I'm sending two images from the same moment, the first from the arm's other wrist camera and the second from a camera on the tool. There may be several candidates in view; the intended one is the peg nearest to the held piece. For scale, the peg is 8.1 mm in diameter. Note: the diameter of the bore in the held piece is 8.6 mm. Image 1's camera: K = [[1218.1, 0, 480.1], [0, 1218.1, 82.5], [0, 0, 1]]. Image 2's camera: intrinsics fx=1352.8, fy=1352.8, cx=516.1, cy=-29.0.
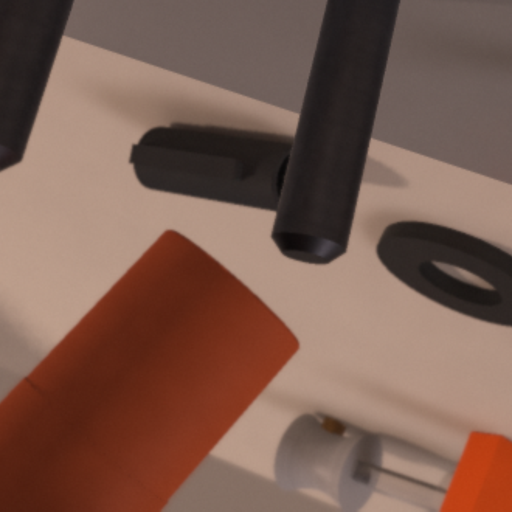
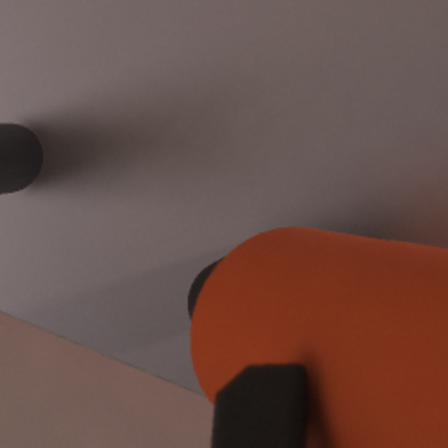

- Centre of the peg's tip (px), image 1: [305, 257]
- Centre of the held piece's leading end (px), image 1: [234, 287]
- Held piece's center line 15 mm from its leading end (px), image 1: [128, 404]
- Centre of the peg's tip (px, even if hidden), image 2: [227, 304]
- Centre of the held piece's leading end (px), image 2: [287, 328]
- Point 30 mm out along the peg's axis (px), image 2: [152, 360]
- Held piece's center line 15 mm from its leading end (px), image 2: [356, 352]
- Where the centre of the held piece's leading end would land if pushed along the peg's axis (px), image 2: [294, 321]
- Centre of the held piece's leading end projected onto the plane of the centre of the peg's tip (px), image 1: [245, 242]
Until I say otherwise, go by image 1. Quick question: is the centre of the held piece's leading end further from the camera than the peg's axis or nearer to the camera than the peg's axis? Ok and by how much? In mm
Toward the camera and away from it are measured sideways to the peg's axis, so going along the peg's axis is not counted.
1.0 mm nearer
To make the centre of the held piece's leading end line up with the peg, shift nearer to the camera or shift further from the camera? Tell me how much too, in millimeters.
1.0 mm further
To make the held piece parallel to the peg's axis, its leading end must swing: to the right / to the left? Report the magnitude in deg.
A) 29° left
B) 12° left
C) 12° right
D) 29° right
A
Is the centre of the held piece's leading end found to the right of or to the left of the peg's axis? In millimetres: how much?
6.4 mm left
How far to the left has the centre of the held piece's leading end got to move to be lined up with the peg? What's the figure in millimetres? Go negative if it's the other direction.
-6.4
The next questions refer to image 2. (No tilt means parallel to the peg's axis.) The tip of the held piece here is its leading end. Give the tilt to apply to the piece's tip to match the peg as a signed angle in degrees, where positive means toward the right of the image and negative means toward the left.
+29°
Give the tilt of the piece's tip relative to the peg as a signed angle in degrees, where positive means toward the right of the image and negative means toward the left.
-29°
